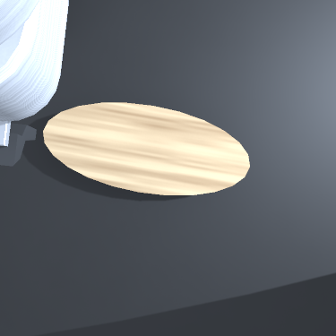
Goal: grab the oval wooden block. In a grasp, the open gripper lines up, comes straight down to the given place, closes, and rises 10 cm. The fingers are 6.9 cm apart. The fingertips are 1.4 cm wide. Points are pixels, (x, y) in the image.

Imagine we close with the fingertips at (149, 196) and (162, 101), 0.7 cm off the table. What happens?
It's held firmly, and lifts cleanly.
